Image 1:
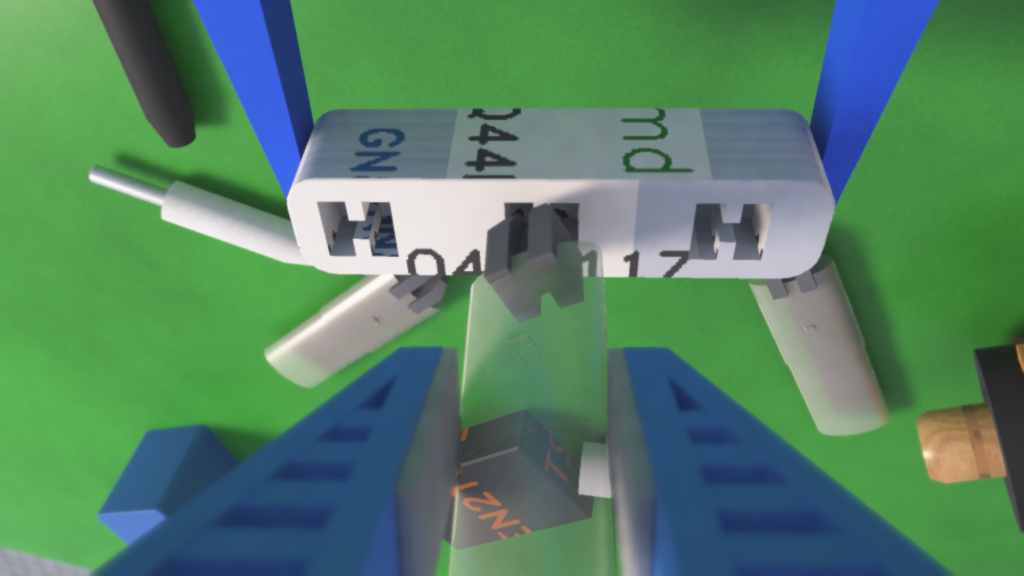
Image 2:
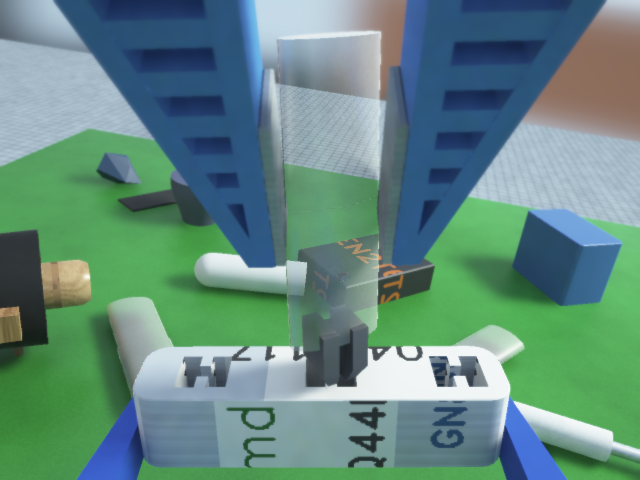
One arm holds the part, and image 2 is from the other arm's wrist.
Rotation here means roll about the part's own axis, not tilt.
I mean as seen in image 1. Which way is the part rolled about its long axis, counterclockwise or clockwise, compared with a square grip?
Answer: counterclockwise
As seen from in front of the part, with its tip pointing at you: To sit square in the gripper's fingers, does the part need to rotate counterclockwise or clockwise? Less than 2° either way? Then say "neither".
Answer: counterclockwise
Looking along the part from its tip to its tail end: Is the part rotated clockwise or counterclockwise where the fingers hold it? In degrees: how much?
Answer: 26° clockwise
